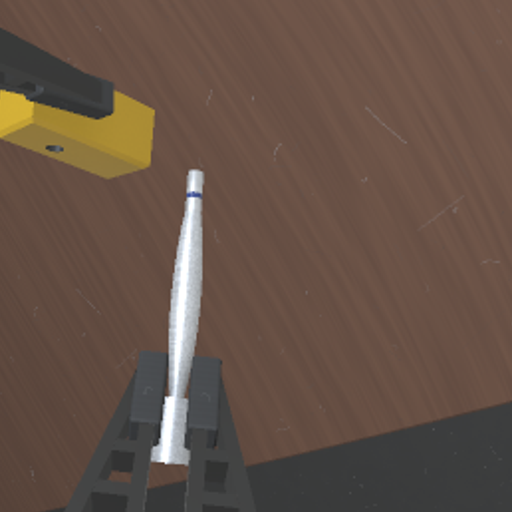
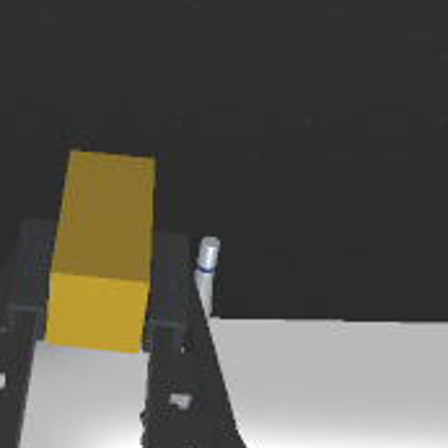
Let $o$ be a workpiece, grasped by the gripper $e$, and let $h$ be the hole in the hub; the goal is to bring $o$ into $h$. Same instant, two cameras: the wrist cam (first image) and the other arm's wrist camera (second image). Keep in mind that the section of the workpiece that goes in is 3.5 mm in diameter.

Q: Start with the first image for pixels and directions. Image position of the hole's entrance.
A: (54, 148)
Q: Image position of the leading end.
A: (195, 172)
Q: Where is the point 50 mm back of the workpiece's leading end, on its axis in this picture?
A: (177, 391)
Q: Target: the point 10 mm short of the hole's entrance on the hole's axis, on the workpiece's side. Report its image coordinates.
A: (49, 188)
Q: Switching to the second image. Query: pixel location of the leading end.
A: (210, 241)
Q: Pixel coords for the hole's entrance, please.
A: (89, 300)
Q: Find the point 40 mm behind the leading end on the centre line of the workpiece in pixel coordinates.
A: (181, 385)
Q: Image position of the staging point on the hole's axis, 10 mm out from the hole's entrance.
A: (85, 341)
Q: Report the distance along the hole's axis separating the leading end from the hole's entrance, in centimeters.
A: 0.3 cm
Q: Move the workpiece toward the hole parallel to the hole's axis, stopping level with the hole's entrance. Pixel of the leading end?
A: (212, 230)
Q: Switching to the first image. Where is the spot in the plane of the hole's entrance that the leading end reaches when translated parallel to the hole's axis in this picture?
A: (196, 161)
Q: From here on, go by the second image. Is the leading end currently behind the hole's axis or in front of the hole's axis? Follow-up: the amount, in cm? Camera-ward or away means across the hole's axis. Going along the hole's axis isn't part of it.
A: behind, 2.6 cm
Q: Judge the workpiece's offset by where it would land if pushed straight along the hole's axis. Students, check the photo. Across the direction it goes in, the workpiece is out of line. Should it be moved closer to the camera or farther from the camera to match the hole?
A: Closer
